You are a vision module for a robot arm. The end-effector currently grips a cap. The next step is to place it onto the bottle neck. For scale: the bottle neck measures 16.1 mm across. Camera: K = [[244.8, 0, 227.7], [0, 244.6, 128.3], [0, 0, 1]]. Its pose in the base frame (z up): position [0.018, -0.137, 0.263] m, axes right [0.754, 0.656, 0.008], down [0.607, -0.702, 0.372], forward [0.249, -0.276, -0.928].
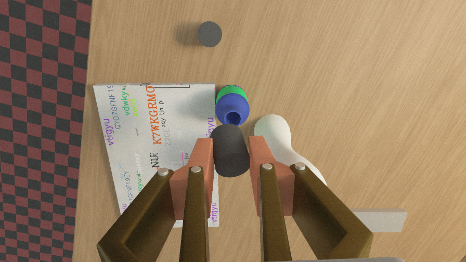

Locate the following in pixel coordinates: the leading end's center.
(226, 135)
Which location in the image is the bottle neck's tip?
(233, 119)
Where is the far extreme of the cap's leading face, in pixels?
(225, 147)
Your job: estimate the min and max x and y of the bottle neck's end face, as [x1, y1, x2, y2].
[223, 110, 242, 127]
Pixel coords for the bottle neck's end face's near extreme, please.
(232, 110)
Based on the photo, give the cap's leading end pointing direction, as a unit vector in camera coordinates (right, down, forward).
[-0.17, -0.65, 0.74]
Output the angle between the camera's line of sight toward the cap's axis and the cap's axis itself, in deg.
43°
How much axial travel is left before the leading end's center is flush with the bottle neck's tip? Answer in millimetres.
Can't tell exactly at this size: probably 30 to 52 mm. A closer look would help.
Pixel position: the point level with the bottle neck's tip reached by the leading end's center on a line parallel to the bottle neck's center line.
(226, 115)
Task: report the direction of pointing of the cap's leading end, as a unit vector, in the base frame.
[-0.34, 0.14, -0.93]
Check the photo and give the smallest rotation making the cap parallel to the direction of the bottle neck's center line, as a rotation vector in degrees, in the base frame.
[-8, -20, 0]
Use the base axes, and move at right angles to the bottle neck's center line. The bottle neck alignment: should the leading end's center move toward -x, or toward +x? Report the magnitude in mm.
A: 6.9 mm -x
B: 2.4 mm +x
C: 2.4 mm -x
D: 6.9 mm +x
D
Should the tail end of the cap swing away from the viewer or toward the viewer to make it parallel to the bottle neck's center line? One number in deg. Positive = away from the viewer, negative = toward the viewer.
-19
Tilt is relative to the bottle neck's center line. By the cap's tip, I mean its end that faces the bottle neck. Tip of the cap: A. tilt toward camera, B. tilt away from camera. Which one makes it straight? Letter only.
B
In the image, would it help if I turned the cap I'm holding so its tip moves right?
Yes
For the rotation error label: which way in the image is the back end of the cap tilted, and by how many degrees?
Right, 9°
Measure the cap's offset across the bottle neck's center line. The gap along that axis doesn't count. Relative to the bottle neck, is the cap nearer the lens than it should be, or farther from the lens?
Nearer
